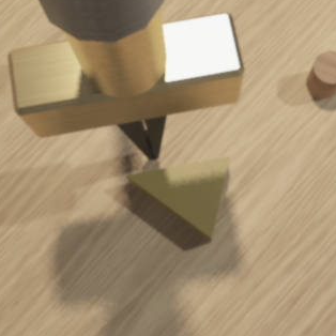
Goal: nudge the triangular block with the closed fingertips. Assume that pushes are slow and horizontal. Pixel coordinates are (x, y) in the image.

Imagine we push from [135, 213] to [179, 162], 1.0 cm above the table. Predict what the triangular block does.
It slides, and turns clockwise by about 55° (seen from above).
